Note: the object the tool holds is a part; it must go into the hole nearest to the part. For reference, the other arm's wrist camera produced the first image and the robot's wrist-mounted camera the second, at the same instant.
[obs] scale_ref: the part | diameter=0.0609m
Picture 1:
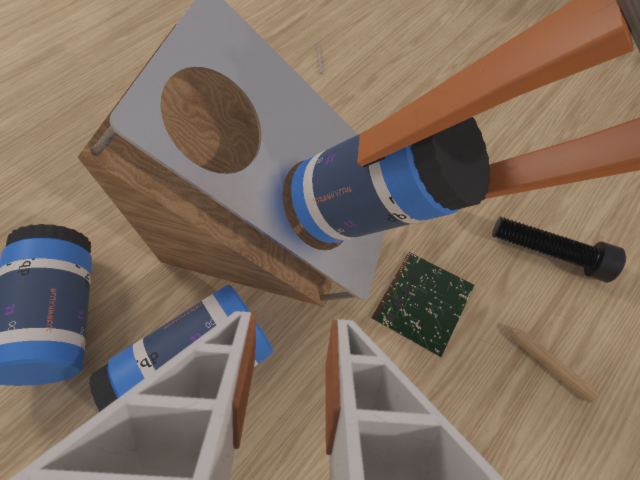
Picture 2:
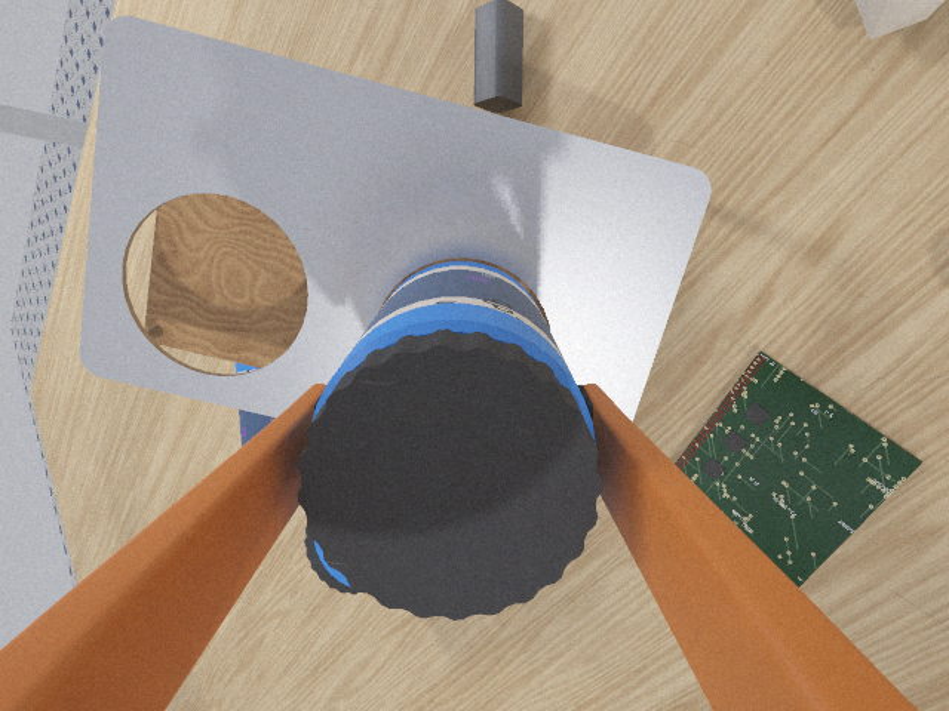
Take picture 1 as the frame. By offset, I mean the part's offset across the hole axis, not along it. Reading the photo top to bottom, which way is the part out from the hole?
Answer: Toward the top
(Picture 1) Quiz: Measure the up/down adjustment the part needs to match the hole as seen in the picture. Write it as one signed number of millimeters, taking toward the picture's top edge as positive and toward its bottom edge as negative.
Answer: -1.7 mm
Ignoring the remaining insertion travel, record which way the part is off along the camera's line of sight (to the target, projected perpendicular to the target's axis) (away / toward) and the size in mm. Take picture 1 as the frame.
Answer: Away, 0.9 mm
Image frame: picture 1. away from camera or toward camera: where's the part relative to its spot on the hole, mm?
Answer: away from camera, 0.9 mm
